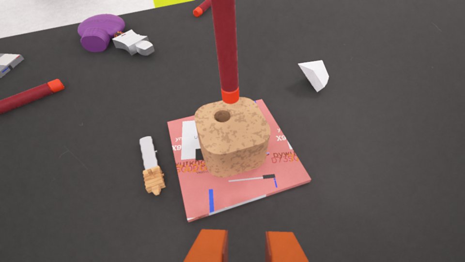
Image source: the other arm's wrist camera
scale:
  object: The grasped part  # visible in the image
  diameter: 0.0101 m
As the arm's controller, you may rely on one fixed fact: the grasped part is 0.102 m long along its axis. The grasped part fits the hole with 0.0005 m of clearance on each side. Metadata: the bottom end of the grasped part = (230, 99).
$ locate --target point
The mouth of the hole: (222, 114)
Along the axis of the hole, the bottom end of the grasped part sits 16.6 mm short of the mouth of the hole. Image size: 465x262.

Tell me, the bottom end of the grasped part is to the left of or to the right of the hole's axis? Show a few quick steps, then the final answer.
Leading end at (230, 99), hole at (222, 114)
Gap along the axis ≈ 16.6 mm
Pushed straight in, it lands at (231, 118)
Its miss has a component of 8.9 px to the right
Scale that way ≈ 1.51 px/mm
Offset = 8.9 / 1.51 = 5.9 mm
Answer: right
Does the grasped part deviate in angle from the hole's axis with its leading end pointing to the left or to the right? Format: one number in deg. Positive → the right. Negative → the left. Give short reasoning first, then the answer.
Leading end at (230, 99)
50 mm back along its center line: (224, 14)
If it were straight, that would be at (228, 13)
The difference has a component of 4.9 px to the left
At about 2.3 px/mm, that's 4.9 / 2.3 = 2.1 mm
Its tail end leans asin(2.1 / 50) = 2° that way, so its leading end points to the right
Answer: 2
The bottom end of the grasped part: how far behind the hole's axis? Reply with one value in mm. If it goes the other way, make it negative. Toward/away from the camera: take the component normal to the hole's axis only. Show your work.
Leading end at (230, 99), hole at (222, 114)
Gap along the axis ≈ 16.6 mm
Pushed straight in, it lands at (231, 118)
Its miss has a component of 3.8 px toward the viewer
Scale that way ≈ 1.1 px/mm
Offset = 3.8 / 1.1 = 3.5 mm
Answer: -3.5
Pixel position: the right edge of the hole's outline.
(230, 114)
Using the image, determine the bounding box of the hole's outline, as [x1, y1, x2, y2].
[213, 108, 230, 121]
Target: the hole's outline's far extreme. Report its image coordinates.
(222, 108)
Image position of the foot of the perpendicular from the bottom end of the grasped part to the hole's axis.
(221, 95)
